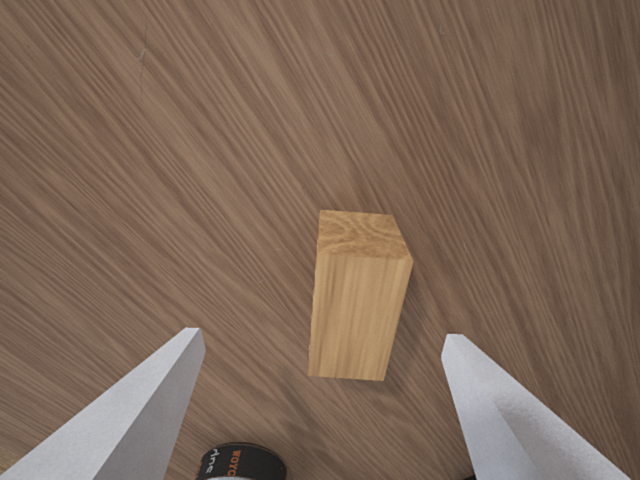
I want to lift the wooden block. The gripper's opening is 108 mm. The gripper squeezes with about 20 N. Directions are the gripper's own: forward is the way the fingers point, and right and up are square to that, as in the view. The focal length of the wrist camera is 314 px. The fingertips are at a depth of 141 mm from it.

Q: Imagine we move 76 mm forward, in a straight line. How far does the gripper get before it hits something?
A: About 67 mm
